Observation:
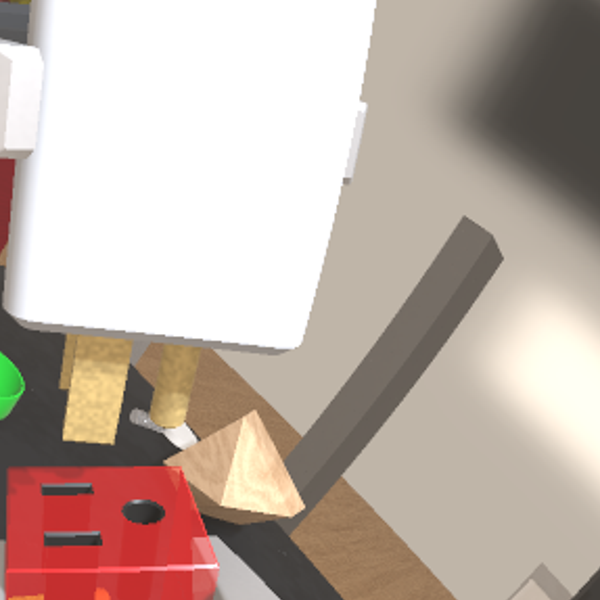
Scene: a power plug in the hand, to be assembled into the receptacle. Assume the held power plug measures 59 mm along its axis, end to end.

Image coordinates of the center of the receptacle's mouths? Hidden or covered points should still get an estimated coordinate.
(104, 512)
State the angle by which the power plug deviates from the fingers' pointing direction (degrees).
90.0°
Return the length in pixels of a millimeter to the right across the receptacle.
6.8
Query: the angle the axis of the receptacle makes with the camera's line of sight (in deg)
55.1°
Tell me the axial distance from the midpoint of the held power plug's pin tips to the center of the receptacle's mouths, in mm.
17.2 mm
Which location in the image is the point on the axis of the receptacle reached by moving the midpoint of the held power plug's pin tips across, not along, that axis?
(112, 408)
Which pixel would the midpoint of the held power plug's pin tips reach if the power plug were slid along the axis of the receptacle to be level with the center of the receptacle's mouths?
(113, 523)
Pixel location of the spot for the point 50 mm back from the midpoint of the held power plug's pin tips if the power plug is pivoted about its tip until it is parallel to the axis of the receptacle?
(141, 19)
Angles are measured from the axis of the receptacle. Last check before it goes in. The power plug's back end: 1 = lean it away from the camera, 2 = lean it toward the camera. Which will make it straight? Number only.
1
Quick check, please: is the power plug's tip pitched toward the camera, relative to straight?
No
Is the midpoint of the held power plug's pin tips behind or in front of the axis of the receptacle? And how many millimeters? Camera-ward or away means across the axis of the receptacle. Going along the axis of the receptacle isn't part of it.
In front, 2.6 mm
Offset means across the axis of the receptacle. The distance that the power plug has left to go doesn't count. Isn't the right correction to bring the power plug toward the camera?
No
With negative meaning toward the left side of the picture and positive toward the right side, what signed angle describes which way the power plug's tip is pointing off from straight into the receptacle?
-5.9°
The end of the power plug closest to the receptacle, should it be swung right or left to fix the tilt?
It should be swung right.
